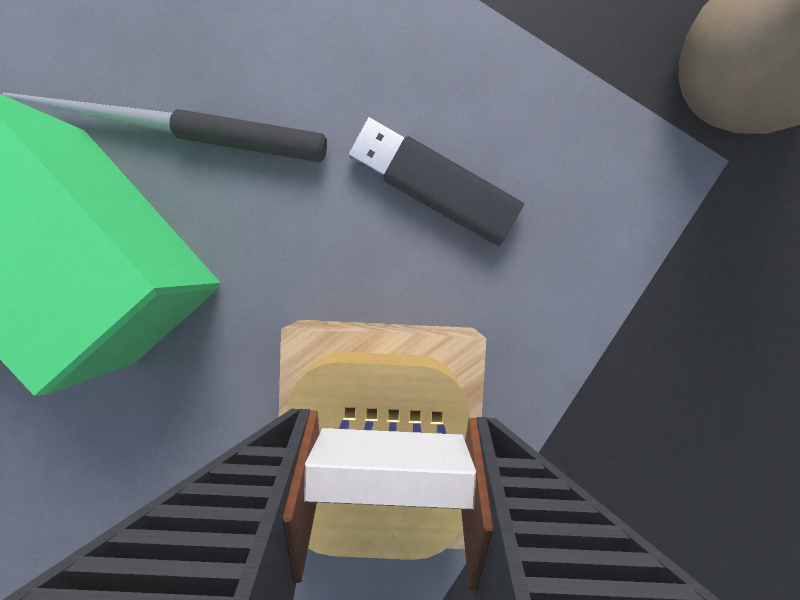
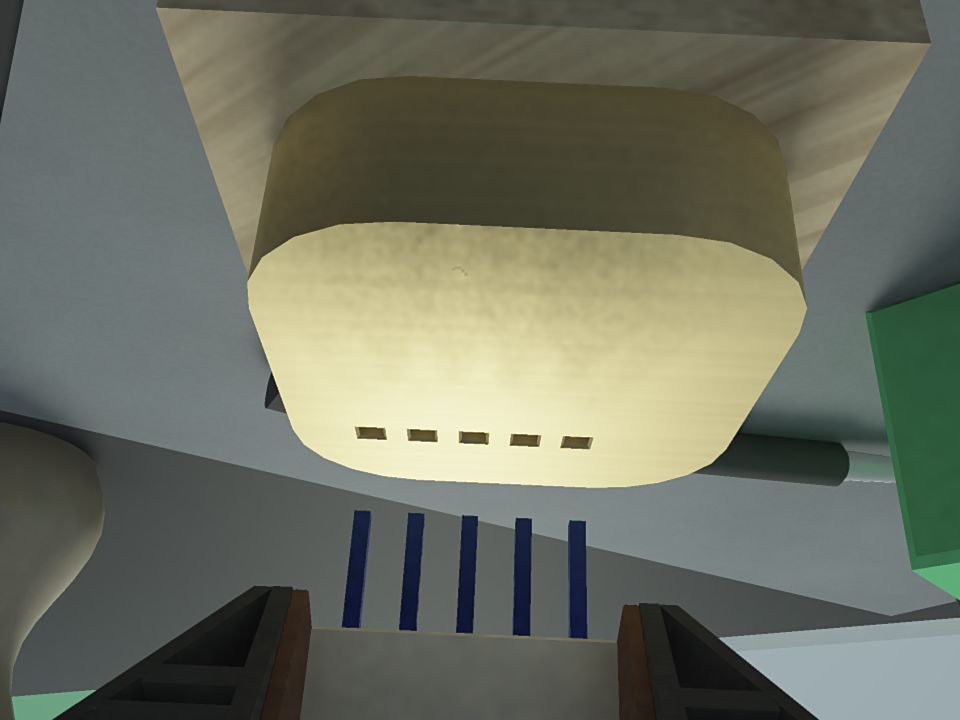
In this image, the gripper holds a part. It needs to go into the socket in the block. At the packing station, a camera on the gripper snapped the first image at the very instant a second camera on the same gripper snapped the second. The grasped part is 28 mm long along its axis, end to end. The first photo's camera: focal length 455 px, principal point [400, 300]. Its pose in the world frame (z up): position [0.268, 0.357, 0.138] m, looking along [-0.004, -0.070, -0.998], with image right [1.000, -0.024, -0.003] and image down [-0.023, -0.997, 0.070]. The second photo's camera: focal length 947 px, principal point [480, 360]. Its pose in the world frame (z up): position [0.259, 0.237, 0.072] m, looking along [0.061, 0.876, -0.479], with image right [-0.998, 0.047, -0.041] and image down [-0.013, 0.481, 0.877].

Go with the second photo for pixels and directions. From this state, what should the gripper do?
It's lined up and straight, so guide it straight in.
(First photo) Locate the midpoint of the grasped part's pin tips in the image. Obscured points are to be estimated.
[392, 425]
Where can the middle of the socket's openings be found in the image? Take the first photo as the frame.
[393, 415]
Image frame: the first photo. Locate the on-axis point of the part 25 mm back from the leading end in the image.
[390, 479]
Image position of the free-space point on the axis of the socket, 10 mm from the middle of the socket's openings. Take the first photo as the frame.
[392, 430]
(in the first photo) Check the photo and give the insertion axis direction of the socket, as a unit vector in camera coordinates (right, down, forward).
[0.00, -0.07, 1.00]
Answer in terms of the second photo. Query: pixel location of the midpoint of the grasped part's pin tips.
[470, 518]
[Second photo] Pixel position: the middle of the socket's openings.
[473, 438]
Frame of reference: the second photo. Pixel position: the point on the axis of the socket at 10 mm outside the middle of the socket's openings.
[469, 535]
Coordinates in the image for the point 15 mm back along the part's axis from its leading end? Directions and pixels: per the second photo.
[462, 682]
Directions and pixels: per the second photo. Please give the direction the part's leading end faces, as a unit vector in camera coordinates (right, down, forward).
[0.04, -0.88, 0.48]
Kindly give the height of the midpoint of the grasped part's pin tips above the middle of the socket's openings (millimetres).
8.1 mm
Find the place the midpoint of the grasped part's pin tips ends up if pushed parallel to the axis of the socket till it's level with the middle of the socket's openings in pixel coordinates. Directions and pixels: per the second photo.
[473, 439]
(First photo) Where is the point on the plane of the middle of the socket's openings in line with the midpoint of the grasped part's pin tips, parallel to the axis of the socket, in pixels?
[393, 413]
